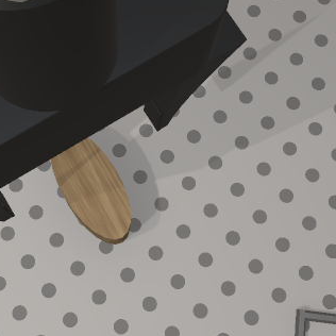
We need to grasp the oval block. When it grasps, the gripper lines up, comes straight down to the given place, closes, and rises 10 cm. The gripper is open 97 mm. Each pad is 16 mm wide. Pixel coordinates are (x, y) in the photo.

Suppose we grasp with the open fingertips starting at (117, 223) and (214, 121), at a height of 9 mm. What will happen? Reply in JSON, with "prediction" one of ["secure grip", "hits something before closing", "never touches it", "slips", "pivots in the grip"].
{"prediction": "hits something before closing"}
